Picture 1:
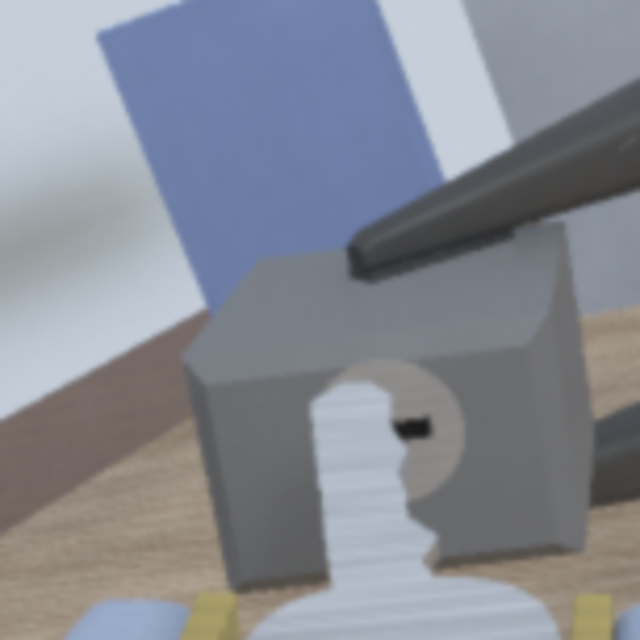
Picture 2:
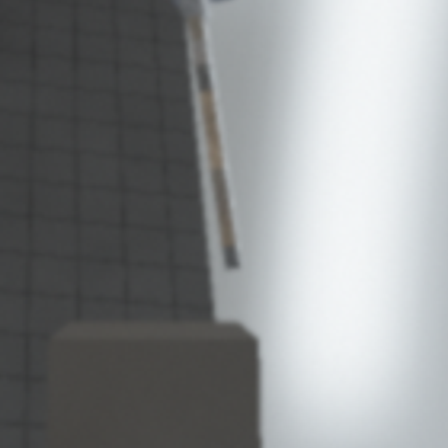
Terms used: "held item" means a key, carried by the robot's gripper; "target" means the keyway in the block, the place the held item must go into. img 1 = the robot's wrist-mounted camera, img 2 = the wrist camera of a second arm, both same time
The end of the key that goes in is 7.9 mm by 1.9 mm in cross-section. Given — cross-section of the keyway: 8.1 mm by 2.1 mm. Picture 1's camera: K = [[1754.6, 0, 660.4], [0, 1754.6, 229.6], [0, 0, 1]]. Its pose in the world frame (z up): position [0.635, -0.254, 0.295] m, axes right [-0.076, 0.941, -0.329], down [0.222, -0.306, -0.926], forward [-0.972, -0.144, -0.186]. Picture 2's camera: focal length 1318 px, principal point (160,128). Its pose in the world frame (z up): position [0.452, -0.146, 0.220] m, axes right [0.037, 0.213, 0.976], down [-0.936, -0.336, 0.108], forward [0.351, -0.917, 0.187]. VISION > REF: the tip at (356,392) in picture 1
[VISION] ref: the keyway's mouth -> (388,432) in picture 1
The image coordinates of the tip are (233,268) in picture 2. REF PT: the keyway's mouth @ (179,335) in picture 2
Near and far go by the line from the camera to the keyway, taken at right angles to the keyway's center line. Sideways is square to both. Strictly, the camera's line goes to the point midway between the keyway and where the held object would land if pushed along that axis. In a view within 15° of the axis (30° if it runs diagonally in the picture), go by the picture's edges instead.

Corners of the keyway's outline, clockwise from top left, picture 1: (342,426), (430,416), (434,437), (346,448)
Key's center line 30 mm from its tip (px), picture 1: (389,581)
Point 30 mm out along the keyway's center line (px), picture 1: (331,577)
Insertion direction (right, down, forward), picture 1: [-0.01, -0.25, 0.97]
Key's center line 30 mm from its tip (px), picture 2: (199,37)
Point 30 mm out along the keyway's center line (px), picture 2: (178,106)
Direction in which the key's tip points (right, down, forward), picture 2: [0.14, 0.99, -0.06]
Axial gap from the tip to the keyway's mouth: 8.6 mm
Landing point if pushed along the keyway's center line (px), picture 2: (234,336)
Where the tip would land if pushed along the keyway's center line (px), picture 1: (371,360)
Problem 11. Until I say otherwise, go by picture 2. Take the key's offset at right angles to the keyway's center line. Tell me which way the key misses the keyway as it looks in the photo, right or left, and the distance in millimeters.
Right, 6.9 millimeters
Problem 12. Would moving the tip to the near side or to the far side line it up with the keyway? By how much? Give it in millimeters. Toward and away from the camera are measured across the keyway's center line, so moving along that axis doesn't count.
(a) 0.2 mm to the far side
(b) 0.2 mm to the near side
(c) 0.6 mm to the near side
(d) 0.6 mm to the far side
c
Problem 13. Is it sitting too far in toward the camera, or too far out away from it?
Too far out away from it
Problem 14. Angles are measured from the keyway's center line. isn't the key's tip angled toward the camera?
no
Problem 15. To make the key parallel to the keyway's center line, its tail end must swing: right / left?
Right
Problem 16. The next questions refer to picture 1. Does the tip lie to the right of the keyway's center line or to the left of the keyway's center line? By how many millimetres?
Left, 3.9 mm
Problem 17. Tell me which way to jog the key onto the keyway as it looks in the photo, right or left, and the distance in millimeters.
Right, 3.9 millimeters
